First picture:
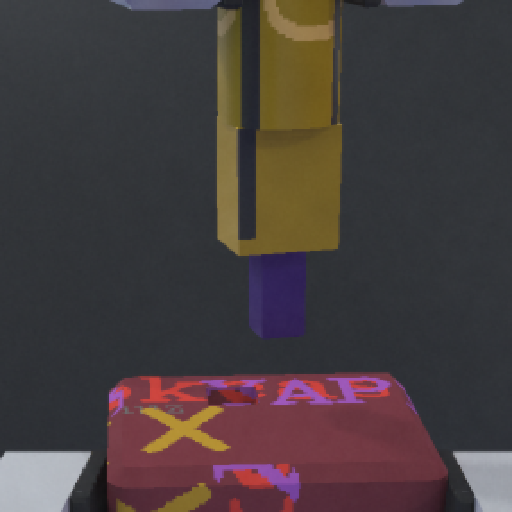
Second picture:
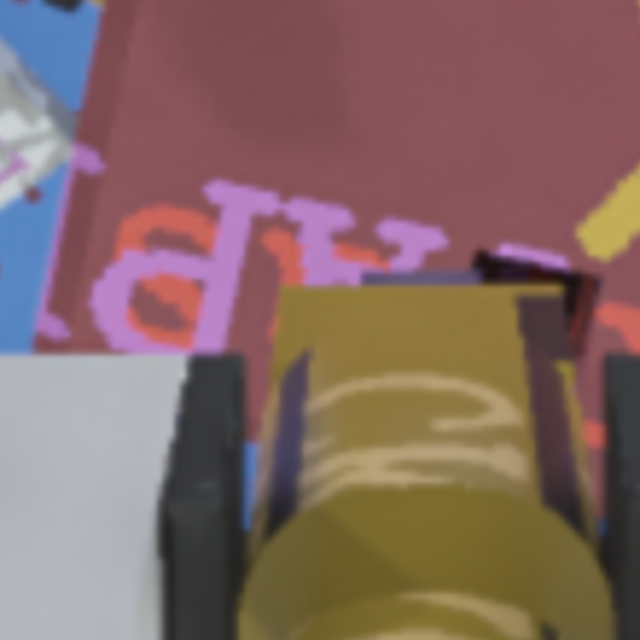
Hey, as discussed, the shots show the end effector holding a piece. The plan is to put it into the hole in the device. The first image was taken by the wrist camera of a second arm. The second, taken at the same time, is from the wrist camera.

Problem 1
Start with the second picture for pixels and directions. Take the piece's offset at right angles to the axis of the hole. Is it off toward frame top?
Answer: Yes
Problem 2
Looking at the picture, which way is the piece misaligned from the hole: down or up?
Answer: Up
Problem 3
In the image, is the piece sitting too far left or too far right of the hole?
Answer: Left
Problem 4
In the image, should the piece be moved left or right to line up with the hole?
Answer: Right
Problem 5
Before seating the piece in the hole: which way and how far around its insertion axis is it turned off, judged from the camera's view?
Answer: counterclockwise 13°
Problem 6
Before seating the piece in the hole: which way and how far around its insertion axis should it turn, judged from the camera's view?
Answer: clockwise 13°
